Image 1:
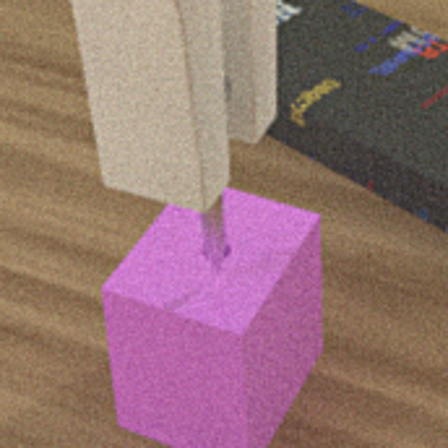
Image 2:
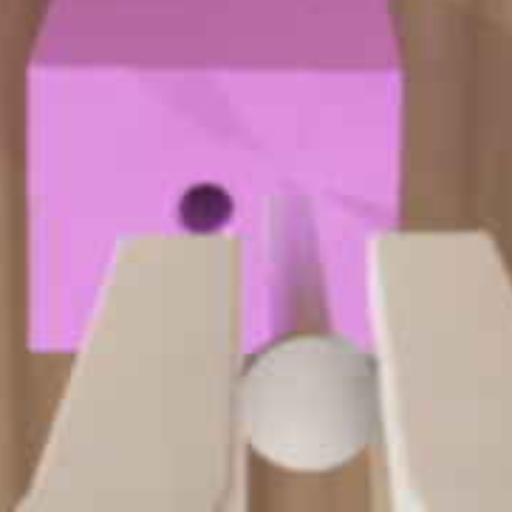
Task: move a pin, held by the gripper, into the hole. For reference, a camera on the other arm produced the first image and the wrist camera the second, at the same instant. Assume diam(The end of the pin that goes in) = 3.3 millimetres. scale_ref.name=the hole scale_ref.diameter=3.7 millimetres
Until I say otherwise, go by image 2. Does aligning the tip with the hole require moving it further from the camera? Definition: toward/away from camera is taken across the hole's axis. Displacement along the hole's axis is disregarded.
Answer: yes
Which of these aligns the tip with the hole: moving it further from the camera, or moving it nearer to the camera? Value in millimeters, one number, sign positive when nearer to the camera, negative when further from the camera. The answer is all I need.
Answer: -3
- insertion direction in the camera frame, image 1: [0.05, 0.87, 0.49]
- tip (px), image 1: [217, 271]
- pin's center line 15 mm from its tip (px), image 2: [296, 282]
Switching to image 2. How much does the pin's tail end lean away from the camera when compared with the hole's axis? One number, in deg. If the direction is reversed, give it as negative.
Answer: 0.2
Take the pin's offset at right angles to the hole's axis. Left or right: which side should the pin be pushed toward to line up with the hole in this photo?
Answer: left
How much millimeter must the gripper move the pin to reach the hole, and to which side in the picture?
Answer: 5 mm to the left
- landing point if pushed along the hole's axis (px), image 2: [284, 172]
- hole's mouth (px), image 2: [206, 211]
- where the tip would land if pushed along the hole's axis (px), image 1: [217, 279]
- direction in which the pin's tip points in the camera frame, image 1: [0.07, 0.85, 0.52]
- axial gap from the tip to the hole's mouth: 1 mm
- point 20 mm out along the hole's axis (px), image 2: [196, 355]
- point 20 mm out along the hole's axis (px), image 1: [208, 125]
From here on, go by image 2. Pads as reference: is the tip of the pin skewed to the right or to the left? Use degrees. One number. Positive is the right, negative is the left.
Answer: -2.0
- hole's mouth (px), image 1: [216, 248]
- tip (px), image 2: [284, 180]
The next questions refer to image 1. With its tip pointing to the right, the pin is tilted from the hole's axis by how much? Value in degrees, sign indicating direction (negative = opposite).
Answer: 1.1
